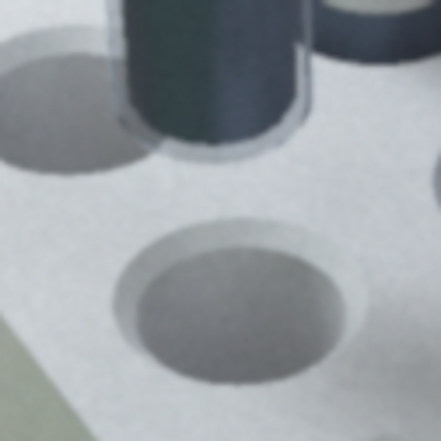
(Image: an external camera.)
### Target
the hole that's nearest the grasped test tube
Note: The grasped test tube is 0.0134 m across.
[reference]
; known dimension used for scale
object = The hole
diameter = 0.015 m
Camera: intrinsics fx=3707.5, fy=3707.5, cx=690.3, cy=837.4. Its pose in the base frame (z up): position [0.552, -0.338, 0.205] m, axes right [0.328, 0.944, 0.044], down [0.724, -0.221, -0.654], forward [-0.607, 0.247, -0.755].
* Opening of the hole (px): (240, 299)
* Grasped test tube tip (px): (213, 111)
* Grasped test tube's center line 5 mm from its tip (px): (210, 48)
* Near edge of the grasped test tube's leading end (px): (217, 164)
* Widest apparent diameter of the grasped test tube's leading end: 179 px
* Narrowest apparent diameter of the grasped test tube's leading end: 103 px
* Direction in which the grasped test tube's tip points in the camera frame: [-0.05, 0.70, 0.71]
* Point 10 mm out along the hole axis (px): (233, 188)
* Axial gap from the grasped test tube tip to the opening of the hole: 16 mm
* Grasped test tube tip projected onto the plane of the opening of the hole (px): (225, 295)

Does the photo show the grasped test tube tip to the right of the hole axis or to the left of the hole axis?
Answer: Left

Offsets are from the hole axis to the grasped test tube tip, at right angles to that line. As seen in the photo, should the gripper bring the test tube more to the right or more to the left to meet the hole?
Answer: It should bring it more to the right.

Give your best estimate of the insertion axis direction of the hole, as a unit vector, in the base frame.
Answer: [0.00, 0.00, -1.00]

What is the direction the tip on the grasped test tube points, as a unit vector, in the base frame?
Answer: [0.06, -0.02, -1.00]

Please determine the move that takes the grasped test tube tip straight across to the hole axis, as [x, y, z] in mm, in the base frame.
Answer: [0.7, 0.9, 0.0]

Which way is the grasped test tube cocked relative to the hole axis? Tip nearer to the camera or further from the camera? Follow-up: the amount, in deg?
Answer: Nearer, 3°

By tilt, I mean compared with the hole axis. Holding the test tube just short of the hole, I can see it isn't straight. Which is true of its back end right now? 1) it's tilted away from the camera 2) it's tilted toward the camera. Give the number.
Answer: 1
